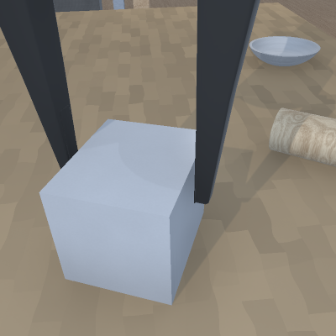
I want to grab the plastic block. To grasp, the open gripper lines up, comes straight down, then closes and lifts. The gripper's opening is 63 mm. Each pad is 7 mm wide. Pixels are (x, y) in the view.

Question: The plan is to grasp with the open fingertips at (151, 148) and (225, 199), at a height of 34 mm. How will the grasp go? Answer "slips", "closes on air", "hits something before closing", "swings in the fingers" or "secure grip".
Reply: slips
